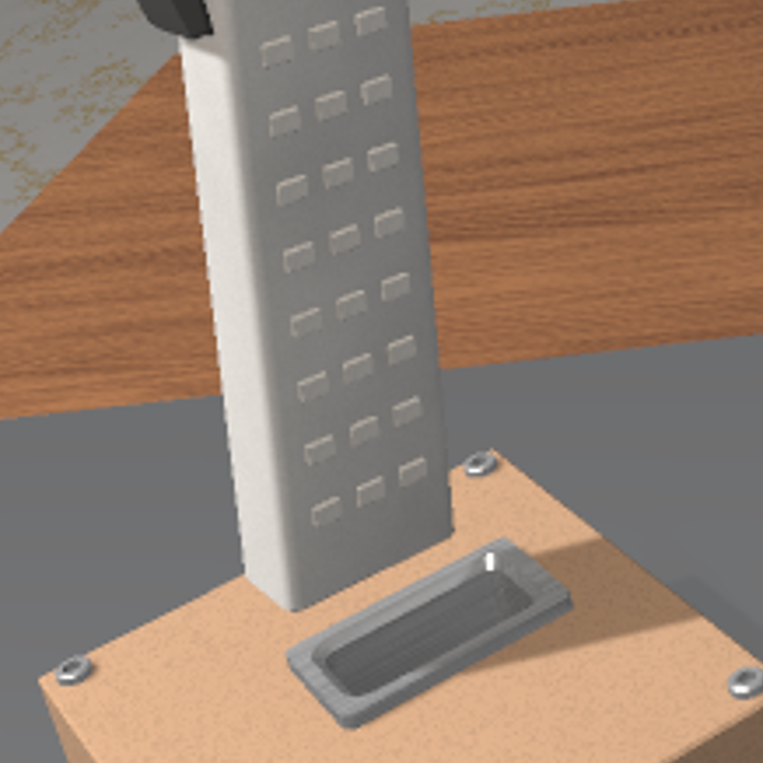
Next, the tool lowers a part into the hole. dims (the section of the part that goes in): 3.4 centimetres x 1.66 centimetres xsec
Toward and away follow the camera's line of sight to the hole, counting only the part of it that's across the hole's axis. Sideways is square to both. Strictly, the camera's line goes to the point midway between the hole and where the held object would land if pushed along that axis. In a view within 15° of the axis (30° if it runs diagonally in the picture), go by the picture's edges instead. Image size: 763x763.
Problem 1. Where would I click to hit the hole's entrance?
[427, 622]

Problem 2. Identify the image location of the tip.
[351, 555]

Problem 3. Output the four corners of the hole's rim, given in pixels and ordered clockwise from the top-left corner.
[316, 649], [493, 556], [538, 595], [357, 693]

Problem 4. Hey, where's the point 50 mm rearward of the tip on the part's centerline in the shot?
[325, 303]

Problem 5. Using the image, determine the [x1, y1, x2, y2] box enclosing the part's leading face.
[245, 501, 455, 614]

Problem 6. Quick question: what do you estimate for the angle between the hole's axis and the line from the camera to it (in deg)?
58 deg

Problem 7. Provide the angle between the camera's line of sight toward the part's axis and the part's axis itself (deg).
56 deg

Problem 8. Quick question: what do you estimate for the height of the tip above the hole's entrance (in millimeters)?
16.0 mm

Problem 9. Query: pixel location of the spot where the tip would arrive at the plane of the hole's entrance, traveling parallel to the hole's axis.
[375, 631]

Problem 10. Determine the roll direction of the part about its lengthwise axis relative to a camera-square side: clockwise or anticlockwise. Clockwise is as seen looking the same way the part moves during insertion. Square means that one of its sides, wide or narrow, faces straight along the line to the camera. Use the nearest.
Anticlockwise

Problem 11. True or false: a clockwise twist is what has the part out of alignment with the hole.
False

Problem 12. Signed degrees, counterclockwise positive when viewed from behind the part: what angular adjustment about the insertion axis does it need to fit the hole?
-8

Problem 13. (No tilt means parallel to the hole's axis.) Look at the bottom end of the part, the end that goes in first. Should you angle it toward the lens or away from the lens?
toward

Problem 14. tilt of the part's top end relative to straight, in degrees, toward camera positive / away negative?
+3°

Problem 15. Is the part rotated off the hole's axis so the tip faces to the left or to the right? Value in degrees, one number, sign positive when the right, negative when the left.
-9
